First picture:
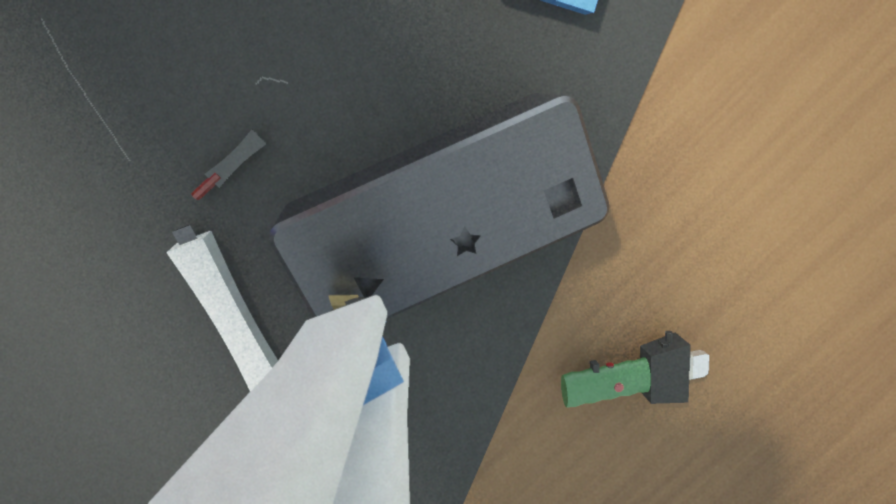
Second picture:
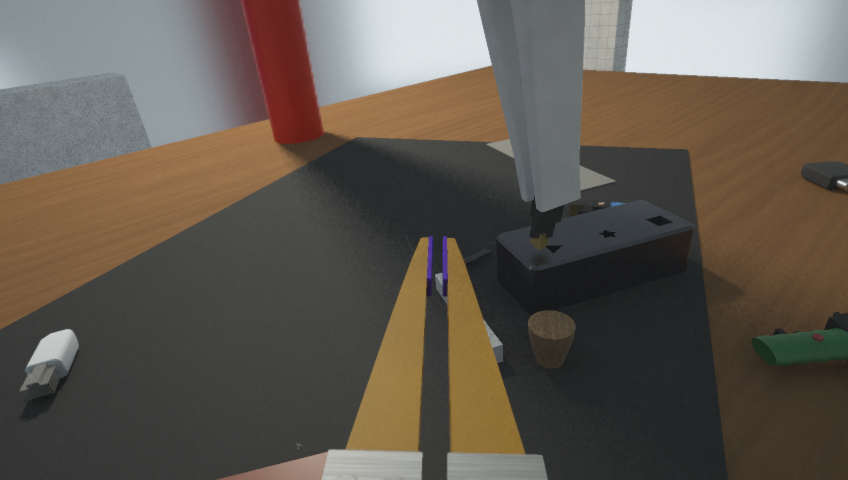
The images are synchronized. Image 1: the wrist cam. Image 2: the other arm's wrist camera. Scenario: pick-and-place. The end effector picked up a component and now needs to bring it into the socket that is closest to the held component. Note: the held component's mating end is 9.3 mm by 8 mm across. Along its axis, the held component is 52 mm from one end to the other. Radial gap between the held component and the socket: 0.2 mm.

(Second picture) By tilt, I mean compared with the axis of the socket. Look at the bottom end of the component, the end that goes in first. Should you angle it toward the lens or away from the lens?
away
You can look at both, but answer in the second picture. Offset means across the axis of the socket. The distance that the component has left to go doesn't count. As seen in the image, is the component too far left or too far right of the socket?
Too far left
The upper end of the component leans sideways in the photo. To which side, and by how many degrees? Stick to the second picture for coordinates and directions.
Right, 9°
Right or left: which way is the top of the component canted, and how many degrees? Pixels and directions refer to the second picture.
Right, 9 degrees
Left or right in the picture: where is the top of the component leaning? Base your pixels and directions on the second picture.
Right
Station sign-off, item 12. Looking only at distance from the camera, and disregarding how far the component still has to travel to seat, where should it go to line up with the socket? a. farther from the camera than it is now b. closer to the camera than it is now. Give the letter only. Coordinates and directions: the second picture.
a
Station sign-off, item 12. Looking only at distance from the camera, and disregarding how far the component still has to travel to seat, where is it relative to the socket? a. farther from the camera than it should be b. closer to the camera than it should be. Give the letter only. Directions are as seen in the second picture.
b
